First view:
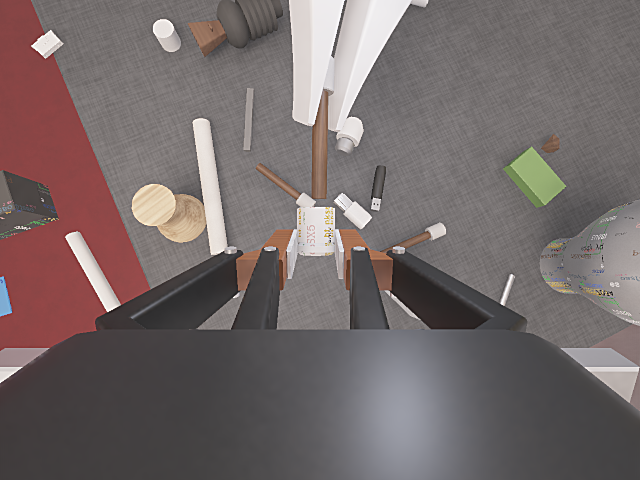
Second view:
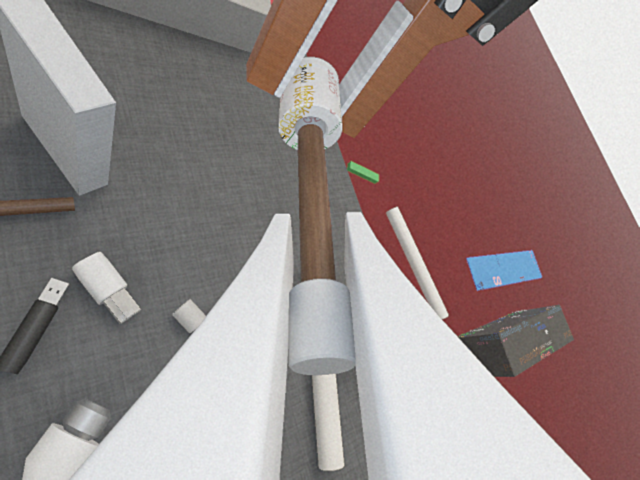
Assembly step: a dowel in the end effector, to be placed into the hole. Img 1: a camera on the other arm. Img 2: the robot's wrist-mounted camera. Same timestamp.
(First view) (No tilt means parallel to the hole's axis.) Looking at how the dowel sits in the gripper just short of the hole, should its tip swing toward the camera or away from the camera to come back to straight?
Its tip should swing 4° toward the camera.
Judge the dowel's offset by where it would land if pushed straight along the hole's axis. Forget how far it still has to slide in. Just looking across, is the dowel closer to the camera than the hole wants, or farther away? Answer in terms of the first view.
closer
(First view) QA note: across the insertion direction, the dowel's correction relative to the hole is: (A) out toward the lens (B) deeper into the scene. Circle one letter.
B
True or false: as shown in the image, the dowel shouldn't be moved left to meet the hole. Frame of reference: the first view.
False
